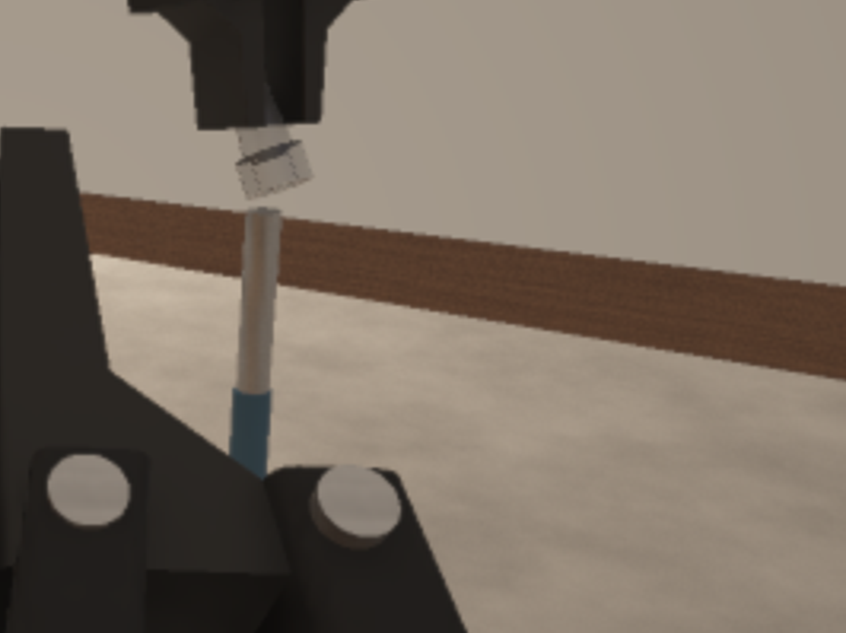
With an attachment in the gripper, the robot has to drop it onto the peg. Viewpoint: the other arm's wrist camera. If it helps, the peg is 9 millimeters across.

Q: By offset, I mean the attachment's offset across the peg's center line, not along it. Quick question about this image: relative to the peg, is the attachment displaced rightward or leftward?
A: It's displaced rightward.

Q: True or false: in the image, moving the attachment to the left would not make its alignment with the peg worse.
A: True

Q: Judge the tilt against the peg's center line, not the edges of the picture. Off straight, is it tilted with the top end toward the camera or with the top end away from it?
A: Top away

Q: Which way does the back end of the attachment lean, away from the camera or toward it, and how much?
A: Away from the camera, 16 degrees.

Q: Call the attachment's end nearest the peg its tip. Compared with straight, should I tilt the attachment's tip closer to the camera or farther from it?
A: Farther from the camera.

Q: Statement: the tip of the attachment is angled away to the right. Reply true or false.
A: true
